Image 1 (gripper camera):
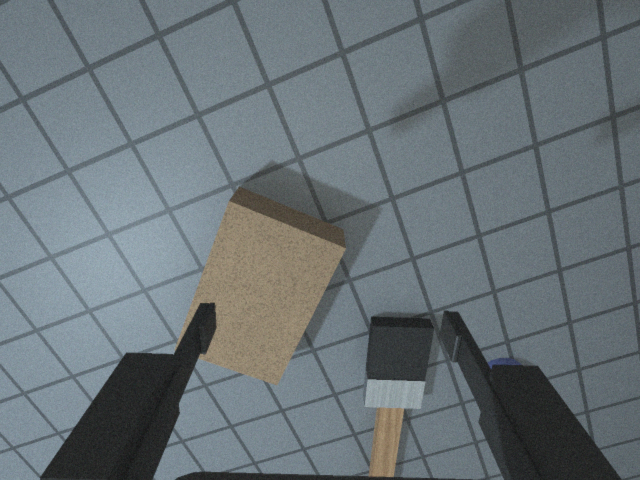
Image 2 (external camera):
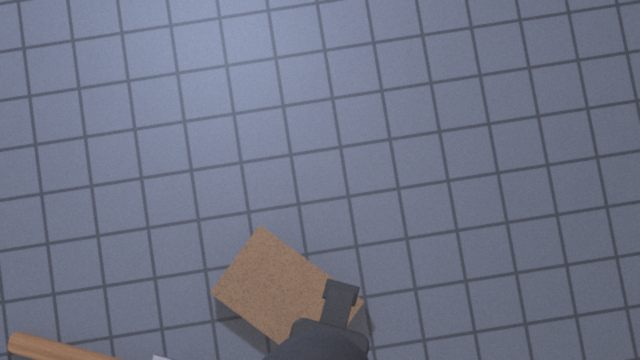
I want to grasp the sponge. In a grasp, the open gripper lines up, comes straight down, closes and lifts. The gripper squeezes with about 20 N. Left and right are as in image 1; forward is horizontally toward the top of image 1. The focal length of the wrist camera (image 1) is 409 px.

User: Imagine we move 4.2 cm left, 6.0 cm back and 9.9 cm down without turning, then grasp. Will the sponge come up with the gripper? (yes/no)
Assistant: no
